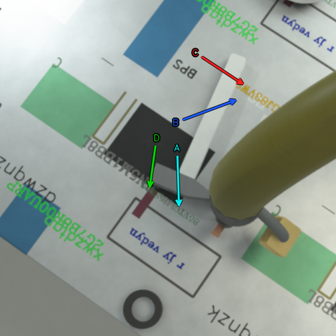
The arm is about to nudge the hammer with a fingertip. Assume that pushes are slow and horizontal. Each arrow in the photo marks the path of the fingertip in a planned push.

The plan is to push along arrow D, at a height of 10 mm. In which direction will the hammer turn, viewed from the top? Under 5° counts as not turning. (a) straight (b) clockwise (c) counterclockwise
c
